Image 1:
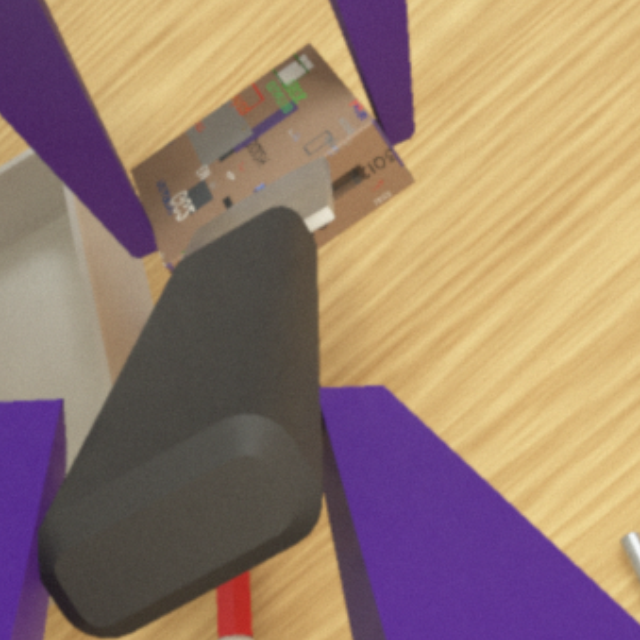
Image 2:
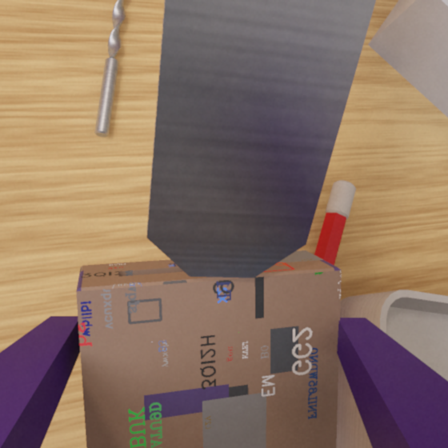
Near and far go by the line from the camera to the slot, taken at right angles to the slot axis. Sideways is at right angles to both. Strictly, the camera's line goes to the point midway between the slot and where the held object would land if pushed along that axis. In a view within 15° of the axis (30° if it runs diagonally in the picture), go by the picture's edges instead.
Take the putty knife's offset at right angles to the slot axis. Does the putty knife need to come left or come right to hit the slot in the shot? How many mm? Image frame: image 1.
Right, 3.9 mm
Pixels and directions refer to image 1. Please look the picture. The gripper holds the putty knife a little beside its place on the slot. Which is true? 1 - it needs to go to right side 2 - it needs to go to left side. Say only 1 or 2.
1
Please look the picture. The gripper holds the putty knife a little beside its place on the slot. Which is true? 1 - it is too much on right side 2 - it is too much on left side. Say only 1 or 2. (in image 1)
2
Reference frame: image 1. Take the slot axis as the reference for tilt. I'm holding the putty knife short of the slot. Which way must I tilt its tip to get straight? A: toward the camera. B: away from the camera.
A
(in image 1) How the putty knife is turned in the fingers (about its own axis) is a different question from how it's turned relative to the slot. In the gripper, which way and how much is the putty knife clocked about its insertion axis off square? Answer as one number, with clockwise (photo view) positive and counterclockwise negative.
-30°
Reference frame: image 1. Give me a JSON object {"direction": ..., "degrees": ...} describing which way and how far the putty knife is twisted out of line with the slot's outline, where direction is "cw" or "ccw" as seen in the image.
{"direction": "cw", "degrees": 4}
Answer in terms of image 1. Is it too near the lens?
Yes
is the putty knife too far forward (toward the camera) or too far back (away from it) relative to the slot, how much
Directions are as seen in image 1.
too far forward, 9.3 mm
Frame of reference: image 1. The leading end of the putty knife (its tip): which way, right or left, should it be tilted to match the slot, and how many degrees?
Left, 6°
